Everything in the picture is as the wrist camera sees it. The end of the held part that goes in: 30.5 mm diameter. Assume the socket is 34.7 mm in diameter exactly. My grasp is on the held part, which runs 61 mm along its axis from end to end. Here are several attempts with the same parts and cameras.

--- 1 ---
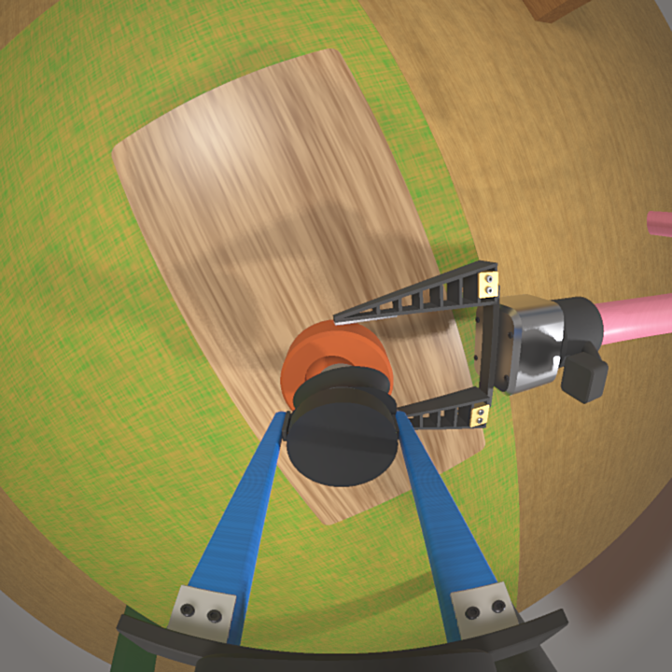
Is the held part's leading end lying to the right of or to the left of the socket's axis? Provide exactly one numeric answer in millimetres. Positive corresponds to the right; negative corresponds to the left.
5.2

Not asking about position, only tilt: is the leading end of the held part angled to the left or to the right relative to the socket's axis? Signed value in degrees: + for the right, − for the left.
0

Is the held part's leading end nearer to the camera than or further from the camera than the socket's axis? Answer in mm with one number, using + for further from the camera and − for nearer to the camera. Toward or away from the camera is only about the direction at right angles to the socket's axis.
-1.0

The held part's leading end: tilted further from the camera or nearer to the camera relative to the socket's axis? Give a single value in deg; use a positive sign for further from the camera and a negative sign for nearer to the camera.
0
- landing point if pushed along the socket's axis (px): (340, 379)

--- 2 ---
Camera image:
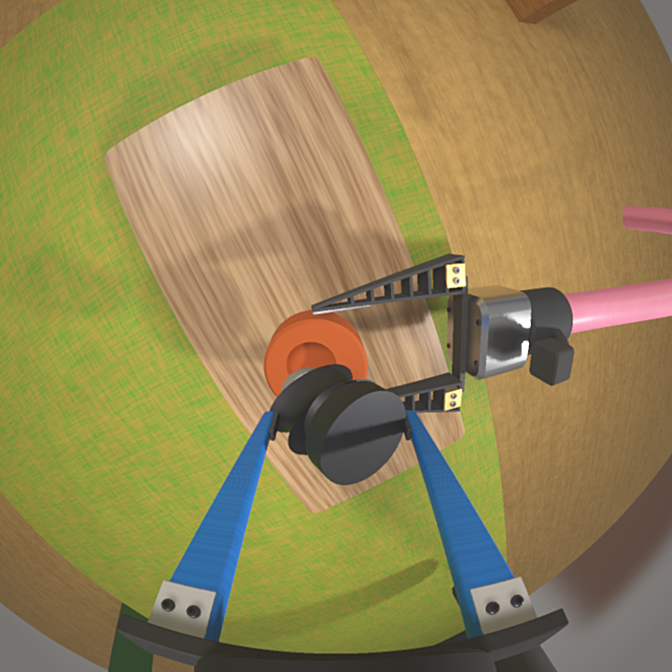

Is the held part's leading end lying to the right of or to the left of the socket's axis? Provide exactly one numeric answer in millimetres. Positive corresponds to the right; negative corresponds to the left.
-4.2

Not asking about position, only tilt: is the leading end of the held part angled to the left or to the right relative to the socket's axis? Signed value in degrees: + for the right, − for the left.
-31

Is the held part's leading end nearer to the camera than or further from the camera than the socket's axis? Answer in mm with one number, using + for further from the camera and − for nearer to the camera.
1.6

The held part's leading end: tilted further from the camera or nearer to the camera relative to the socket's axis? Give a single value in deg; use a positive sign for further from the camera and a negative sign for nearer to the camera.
6
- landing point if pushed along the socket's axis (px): (305, 367)
